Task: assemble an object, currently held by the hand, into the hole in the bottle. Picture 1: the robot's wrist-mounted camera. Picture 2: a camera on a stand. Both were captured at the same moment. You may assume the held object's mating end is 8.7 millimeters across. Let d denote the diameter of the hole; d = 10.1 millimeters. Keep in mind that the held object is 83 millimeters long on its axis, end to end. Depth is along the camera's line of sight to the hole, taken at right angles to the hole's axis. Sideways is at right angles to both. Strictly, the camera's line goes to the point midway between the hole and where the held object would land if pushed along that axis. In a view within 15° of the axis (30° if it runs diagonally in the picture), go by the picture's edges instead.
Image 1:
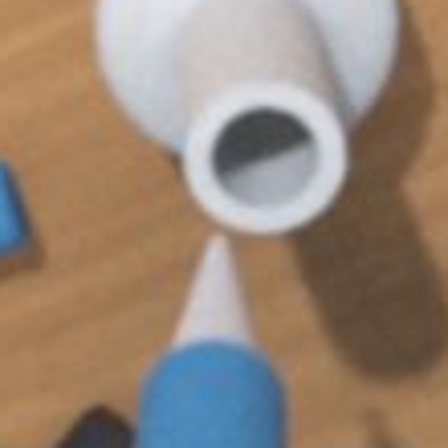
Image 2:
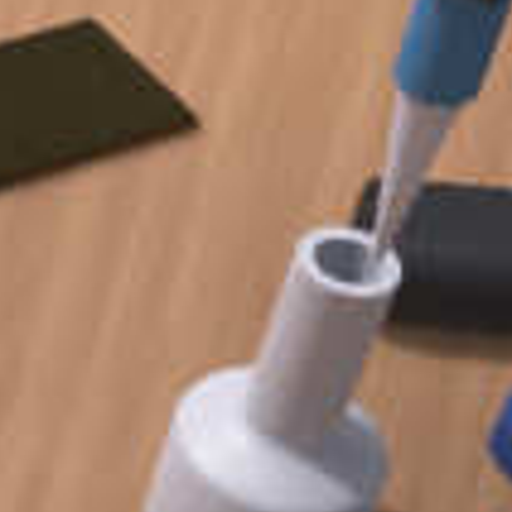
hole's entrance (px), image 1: (264, 157)
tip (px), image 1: (218, 245)
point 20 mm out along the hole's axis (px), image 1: (276, 246)
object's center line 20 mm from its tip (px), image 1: (215, 341)
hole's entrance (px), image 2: (348, 261)
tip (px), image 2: (377, 255)
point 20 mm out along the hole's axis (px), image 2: (388, 153)
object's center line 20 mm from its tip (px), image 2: (414, 146)
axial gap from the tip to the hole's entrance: 7.3 mm
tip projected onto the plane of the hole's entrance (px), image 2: (362, 294)
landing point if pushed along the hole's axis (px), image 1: (216, 213)
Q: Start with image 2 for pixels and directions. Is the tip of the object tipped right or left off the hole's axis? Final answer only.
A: right
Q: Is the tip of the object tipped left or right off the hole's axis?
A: right
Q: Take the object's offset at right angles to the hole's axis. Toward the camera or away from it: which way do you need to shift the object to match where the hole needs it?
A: Away
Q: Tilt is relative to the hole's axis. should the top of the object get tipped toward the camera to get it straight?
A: no
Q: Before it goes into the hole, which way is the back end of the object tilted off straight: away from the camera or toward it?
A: The back end is tilted 2° toward the camera.
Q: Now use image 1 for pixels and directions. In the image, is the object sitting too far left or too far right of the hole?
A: Left
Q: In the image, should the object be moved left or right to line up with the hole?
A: Right
